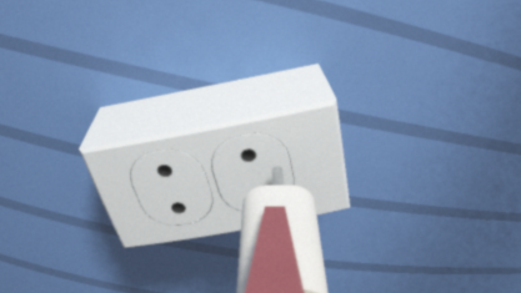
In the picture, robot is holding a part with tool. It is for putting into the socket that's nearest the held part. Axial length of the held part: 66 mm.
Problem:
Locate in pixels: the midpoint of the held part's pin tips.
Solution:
(277,190)
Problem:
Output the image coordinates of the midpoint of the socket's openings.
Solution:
(253,175)
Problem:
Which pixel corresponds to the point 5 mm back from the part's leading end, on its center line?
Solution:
(277,197)
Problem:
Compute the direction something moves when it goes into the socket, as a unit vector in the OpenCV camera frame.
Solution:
[-0.10, -0.35, 0.93]
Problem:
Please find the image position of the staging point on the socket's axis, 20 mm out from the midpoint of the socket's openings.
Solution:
(256,207)
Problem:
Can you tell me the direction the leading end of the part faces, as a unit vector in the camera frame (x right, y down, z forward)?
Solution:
[-0.02, -0.33, 0.94]
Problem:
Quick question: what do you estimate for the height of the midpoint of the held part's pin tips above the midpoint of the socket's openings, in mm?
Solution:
4.6 mm
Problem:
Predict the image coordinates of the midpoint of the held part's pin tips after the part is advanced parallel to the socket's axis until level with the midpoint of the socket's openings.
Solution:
(276,183)
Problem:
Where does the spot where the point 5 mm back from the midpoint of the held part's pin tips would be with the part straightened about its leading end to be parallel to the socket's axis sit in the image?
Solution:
(278,198)
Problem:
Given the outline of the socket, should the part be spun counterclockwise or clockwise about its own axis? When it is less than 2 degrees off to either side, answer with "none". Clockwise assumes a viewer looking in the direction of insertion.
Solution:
Counterclockwise
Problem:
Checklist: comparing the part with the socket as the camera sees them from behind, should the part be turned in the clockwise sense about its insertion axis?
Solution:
No
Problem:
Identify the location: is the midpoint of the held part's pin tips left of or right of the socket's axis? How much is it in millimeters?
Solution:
Right, 8.3 mm
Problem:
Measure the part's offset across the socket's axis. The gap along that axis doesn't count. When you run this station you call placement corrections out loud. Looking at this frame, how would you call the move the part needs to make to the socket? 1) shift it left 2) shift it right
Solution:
1
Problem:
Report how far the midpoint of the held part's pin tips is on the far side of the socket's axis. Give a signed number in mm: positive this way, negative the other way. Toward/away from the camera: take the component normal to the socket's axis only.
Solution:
5.4
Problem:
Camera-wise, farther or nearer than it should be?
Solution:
Farther
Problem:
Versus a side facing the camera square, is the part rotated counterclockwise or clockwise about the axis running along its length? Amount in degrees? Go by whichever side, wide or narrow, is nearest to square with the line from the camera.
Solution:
Clockwise, 1.9 degrees
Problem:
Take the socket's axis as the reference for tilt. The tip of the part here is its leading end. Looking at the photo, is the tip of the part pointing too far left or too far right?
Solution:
It's pointing too far right.
